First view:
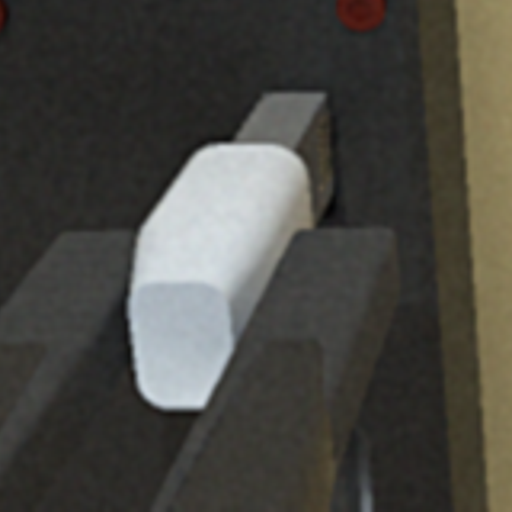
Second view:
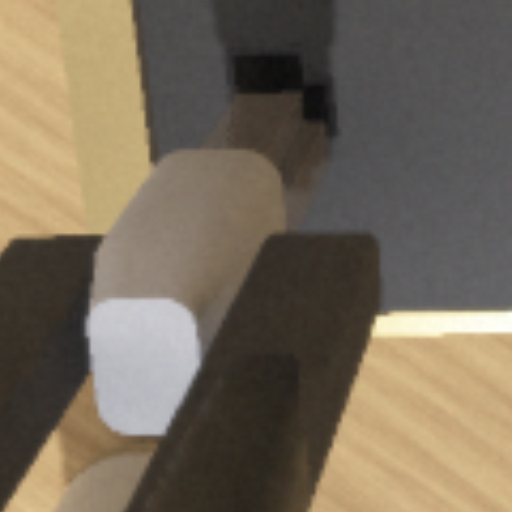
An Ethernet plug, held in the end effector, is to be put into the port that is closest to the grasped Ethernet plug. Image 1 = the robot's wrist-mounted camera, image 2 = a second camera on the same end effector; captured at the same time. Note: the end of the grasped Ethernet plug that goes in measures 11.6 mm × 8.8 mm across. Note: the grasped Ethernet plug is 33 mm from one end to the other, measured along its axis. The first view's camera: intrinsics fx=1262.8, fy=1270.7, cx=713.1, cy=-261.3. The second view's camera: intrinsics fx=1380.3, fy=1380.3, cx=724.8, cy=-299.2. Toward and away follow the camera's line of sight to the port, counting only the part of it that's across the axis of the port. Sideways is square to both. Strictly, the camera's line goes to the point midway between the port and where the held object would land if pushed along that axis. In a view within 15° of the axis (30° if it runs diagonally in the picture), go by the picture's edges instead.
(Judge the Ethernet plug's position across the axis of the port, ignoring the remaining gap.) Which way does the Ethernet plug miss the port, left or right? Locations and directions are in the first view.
left
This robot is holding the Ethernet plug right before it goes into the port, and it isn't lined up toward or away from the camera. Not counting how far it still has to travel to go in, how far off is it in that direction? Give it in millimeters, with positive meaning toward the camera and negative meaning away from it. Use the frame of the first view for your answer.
+3 mm
